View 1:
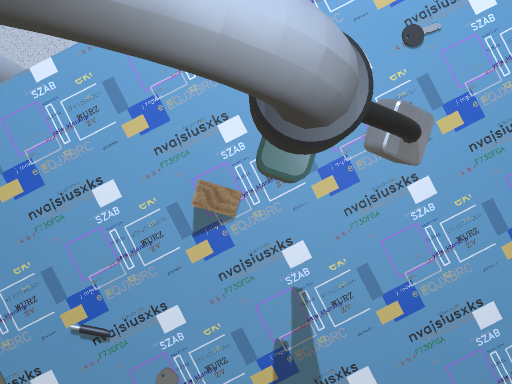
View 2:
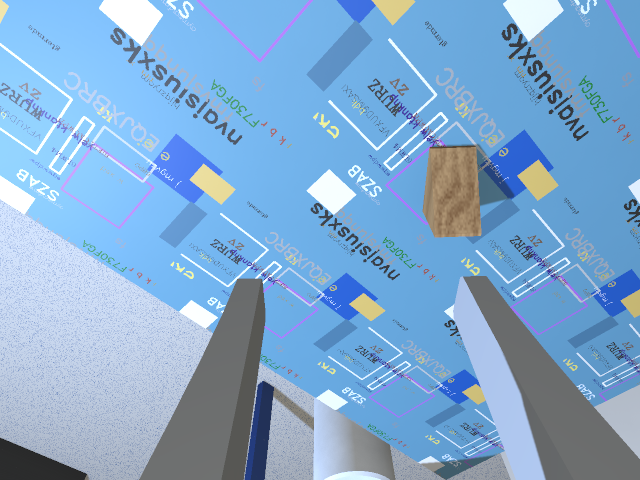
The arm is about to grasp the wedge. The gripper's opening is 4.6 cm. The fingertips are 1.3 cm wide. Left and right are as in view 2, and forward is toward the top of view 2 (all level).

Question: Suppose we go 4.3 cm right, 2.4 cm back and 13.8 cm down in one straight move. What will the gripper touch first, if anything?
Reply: Nothing
